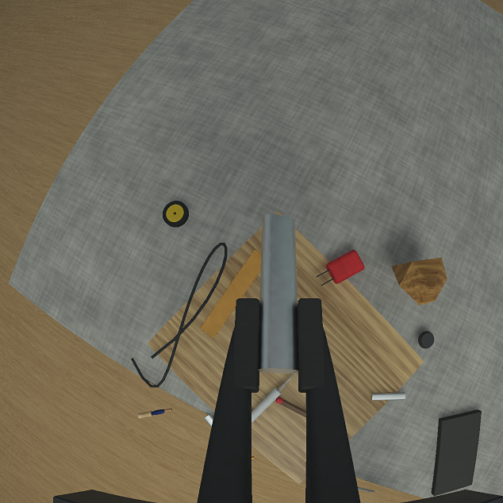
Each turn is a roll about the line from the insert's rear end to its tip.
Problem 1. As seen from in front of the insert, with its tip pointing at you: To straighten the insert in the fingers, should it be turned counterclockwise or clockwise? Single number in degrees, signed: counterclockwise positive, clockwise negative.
-18
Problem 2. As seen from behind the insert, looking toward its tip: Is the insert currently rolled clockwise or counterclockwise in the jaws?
Clockwise
